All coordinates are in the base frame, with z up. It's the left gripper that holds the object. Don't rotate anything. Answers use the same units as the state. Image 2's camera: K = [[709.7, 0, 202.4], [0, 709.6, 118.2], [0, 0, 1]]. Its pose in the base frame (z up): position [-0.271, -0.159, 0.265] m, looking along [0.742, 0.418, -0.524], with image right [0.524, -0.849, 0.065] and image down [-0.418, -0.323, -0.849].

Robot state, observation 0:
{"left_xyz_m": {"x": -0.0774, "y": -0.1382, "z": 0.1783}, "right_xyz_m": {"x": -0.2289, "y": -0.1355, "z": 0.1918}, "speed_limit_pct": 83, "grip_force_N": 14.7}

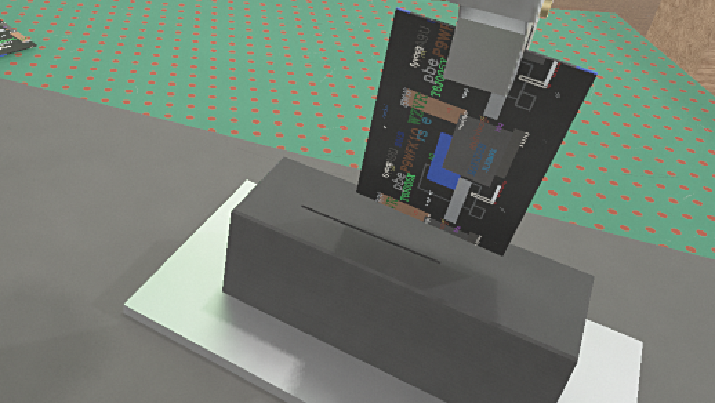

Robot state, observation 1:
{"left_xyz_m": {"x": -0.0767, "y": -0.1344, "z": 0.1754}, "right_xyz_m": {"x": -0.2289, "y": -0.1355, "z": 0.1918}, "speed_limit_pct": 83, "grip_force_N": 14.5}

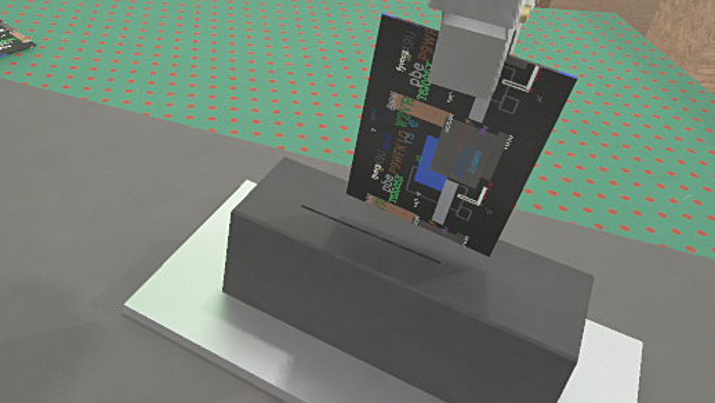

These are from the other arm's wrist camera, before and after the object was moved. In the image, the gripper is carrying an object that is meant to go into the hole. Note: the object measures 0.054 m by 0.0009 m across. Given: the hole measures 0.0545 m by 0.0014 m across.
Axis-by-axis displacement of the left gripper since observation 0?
{"x": 0.0007, "y": 0.0038, "z": -0.0029}
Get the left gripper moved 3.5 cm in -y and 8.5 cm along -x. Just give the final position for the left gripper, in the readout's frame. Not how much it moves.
{"x": -0.1617, "y": -0.1694, "z": 0.1754}
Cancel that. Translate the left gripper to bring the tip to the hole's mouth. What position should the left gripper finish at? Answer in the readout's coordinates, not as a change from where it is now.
{"x": -0.0829, "y": -0.1200, "z": 0.1680}
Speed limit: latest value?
83%
